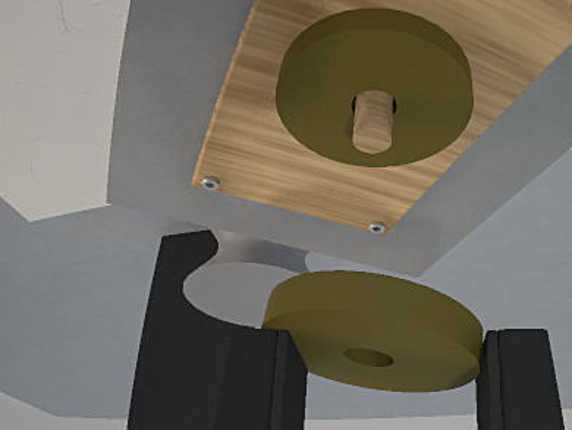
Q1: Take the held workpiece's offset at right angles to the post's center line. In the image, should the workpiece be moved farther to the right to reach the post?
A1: No
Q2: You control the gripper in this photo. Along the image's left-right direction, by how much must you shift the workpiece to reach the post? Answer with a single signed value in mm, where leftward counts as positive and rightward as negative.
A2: +2 mm
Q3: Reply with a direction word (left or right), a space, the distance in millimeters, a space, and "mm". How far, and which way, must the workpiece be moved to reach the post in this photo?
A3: left 2 mm
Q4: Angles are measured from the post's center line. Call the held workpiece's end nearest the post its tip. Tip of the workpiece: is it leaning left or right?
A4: Right.
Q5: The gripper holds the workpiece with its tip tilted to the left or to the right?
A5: The tip is tilted to the right.
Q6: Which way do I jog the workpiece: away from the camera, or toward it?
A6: toward
